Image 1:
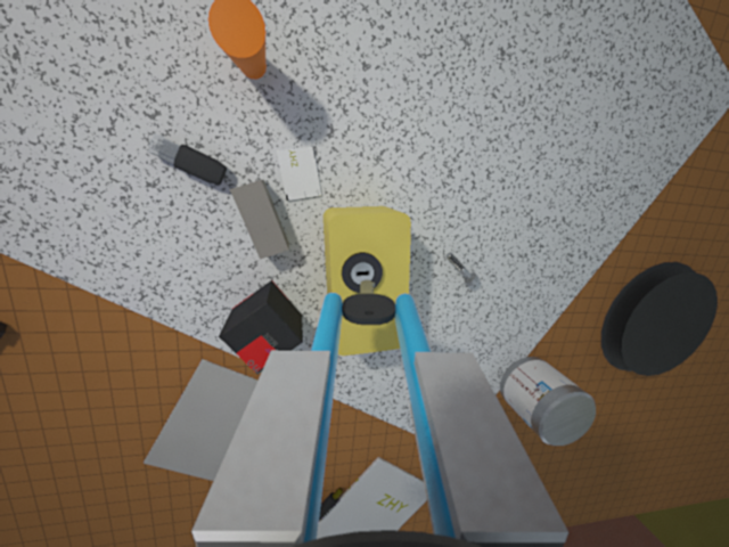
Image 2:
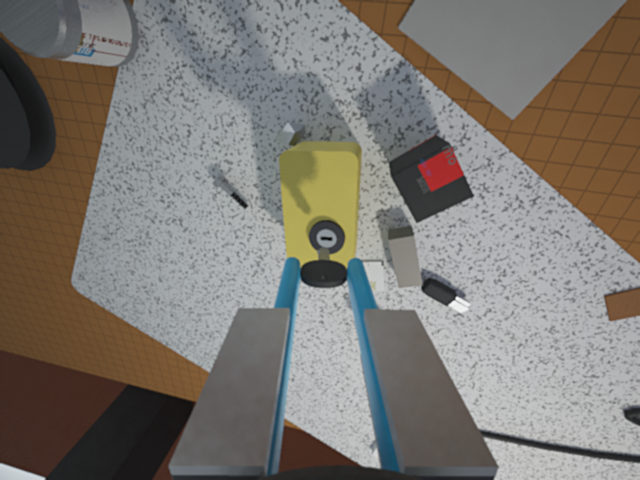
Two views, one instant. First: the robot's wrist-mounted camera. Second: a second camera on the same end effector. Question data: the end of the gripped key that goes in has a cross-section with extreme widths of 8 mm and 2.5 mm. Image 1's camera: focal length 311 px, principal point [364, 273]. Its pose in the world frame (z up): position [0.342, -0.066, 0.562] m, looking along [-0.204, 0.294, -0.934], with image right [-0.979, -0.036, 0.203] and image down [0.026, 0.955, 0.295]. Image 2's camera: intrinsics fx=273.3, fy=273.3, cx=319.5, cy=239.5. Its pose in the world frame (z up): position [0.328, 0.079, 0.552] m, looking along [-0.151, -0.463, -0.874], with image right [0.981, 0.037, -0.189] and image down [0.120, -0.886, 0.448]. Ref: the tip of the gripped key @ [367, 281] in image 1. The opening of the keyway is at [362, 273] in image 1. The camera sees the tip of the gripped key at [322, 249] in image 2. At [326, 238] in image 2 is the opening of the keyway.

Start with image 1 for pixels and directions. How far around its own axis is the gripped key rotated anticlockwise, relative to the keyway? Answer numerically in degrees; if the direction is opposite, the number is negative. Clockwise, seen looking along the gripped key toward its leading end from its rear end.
-1
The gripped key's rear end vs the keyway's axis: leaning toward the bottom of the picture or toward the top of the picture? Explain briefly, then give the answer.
Leading end at [367, 281]
30 mm back along its center line: [368, 306]
If it were straight, that would be at [380, 301]
The difference has a component of 4.8 px toward the bottom of the picture
At about 1.91 px/mm, that's 4.8 / 1.91 = 2.5 mm
Its rear end leans asin(2.5 / 30) = 5° that way, so its leading end points toward the top of the picture
=> down
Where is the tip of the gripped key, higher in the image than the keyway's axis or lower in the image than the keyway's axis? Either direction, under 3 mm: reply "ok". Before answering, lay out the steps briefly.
Leading end at [367, 281], keyway at [362, 273]
Gap along the axis ≈ 15.5 mm
Pushed straight in, it lands at [362, 273]
Its miss has a component of 0.0 px toward the top of the picture
Scale that way ≈ 1.54 px/mm
Offset = 0.0 / 1.54 = 0.0 mm
=> ok
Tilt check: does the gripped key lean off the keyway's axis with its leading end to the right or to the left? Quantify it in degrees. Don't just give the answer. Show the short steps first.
Leading end at [367, 281]
30 mm back along its center line: [368, 306]
If it were straight, that would be at [380, 301]
The difference has a component of 11.8 px to the left
At about 2.02 px/mm, that's 11.8 / 2.02 = 5.8 mm
Its rear end leans asin(5.8 / 30) = 11° that way, so its leading end points to the right
=> 11° right
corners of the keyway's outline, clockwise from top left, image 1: [355, 271], [369, 270], [369, 275], [355, 276]
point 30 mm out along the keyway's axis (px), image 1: [373, 290]
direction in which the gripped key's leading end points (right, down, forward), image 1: [-0.01, -0.38, 0.92]
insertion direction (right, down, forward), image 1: [-0.20, -0.29, 0.93]
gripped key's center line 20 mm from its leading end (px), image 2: [323, 263]
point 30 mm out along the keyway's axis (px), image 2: [318, 260]
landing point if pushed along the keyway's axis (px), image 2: [326, 238]
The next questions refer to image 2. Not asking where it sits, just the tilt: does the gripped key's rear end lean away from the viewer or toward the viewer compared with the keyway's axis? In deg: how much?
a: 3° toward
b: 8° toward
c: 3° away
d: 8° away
b
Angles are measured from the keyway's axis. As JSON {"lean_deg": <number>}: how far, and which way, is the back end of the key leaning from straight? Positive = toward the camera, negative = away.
{"lean_deg": 8}
